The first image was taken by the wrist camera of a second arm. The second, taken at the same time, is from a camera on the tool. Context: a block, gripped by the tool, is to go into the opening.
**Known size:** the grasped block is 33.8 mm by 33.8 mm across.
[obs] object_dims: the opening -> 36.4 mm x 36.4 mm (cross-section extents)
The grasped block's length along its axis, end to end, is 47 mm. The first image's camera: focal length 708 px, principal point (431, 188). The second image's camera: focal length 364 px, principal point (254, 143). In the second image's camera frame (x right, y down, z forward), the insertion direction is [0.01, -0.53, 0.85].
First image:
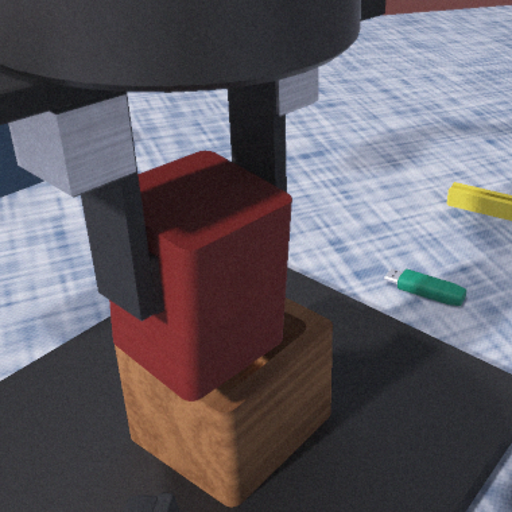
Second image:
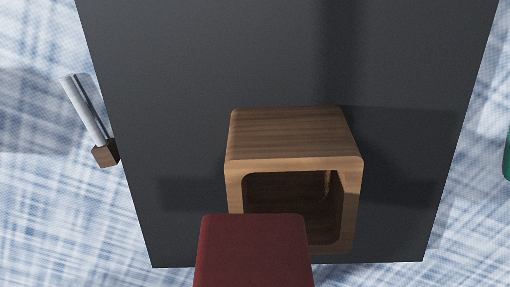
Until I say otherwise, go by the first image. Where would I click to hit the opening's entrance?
(227, 333)

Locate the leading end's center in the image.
(200, 338)

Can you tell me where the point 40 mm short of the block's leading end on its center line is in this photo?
(199, 220)

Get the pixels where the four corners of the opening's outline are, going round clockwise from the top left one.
(137, 341), (228, 282), (312, 325), (226, 395)

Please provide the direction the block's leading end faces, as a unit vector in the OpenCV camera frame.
[-0.16, 0.85, 0.51]

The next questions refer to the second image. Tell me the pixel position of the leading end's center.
(252, 246)

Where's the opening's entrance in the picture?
(292, 211)

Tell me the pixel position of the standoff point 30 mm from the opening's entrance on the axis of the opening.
(301, 280)

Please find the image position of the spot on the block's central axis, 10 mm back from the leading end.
(252, 271)

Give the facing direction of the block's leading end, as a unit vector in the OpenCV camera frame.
[-0.01, -0.60, 0.80]

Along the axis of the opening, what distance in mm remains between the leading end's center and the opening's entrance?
11.2 mm

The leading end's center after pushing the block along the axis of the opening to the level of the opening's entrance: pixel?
(253, 223)

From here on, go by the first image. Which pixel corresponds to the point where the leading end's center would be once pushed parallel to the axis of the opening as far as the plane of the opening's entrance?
(203, 368)

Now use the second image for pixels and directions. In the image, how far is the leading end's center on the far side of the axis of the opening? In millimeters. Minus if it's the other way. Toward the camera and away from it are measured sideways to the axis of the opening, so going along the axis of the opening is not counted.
5.4

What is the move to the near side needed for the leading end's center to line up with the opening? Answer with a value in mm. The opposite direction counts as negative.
5.4

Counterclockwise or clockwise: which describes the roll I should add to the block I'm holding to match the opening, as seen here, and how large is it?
Counterclockwise, 3°.

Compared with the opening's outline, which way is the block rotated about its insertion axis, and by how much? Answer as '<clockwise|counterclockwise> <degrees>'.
clockwise 3

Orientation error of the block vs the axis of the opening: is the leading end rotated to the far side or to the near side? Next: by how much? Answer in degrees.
near side, 5 degrees

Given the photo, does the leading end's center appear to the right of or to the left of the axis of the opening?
left

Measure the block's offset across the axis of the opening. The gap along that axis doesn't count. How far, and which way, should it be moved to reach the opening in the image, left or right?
15.0 mm right

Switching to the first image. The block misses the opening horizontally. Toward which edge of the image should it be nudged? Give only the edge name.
right

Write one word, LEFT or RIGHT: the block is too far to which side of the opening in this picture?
LEFT
